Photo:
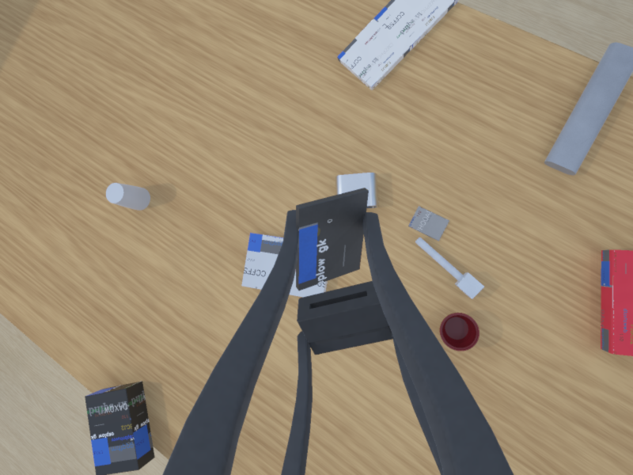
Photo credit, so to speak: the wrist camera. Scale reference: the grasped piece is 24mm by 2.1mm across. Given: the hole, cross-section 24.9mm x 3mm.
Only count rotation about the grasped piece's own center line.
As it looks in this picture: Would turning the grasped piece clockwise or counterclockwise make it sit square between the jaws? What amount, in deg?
clockwise, 29.8 degrees
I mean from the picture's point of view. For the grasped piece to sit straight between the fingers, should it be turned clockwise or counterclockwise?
clockwise
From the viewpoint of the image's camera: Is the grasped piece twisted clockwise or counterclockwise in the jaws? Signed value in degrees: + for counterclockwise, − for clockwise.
29.8
